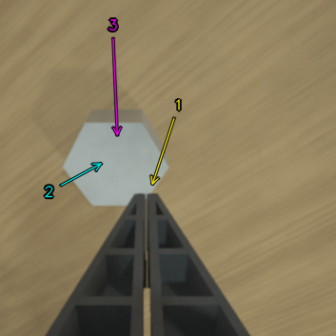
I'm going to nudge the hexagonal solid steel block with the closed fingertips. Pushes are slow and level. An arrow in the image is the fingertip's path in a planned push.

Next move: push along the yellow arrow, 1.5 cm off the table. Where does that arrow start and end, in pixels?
From (174, 118) to (152, 184)

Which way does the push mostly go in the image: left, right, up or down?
down

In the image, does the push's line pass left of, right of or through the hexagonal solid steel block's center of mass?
Right of it

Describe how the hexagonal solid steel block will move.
It slides, and turns clockwise by about 35° (seen from above).
